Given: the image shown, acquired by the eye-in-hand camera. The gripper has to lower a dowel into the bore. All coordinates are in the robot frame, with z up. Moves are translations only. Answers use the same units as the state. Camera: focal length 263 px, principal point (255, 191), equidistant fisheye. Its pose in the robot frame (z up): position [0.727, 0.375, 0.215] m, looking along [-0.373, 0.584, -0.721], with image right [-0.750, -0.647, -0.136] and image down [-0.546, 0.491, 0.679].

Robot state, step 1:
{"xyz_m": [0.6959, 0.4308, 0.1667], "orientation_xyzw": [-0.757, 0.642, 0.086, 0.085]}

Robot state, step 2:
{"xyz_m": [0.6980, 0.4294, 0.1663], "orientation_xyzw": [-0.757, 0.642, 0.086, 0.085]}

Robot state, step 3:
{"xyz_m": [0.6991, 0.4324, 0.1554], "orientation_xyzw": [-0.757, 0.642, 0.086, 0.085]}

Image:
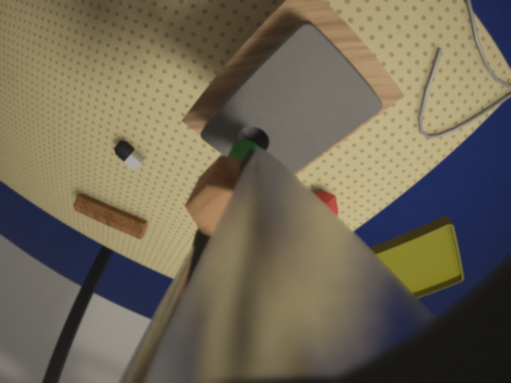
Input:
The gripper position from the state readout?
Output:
[0.6991, 0.4324, 0.1554]

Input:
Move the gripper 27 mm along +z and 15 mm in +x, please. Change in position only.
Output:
[0.0150, 0.0000, 0.0270]

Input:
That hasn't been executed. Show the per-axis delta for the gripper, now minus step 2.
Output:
[0.0011, 0.0030, -0.0109]

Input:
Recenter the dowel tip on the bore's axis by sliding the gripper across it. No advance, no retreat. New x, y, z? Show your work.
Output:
Now at [0.6991, 0.4324, 0.1554]
Move by [-0.0013, -0.0005, 0.0000]
x: 0.6991 - 0.0013 = 0.6978
y: 0.4324 - 0.0005 = 0.4319
z: 0.1554 + 0.0000 = 0.1554
Final answer: [0.6978, 0.4319, 0.1554]

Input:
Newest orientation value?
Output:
[-0.757, 0.642, 0.086, 0.085]
